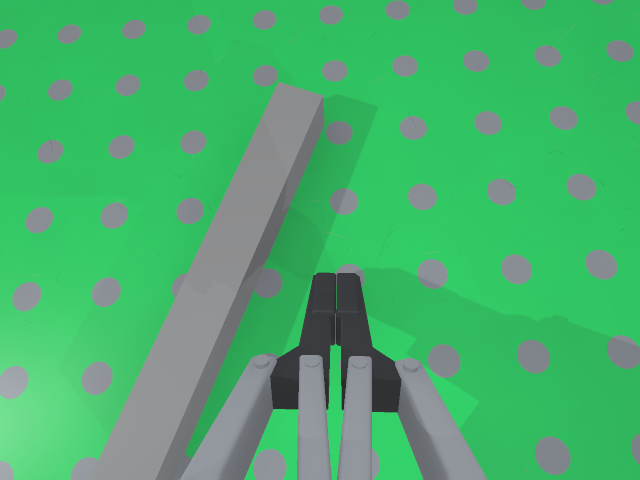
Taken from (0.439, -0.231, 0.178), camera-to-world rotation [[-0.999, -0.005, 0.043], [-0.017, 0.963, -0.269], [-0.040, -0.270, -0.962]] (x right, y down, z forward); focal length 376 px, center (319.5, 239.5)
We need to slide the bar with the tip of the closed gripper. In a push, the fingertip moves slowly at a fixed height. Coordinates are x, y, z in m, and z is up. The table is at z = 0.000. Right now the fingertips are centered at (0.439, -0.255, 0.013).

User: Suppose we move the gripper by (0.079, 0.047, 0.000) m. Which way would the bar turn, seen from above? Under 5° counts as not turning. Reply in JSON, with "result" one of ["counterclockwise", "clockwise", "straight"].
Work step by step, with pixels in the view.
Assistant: The push goes from (336, 288) to (146, 398).
In the view, it goes mostly left.
The center of mass is at (229, 267).
The push's line passes below the center of mass.
Pushing left, below the center of mass, turns it clockwise.
Answer: {"result": "clockwise"}

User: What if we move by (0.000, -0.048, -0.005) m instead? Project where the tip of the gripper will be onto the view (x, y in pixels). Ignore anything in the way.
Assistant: (336, 192)

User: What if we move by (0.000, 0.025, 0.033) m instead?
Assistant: (336, 347)

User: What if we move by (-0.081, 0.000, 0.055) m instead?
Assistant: (616, 263)

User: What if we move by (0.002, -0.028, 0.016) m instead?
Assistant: (332, 215)
